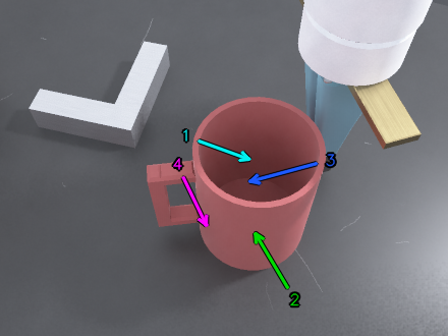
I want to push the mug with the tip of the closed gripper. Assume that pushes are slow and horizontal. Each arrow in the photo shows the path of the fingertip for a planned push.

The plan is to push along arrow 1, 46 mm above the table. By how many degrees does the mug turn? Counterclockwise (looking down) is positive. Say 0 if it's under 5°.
-34
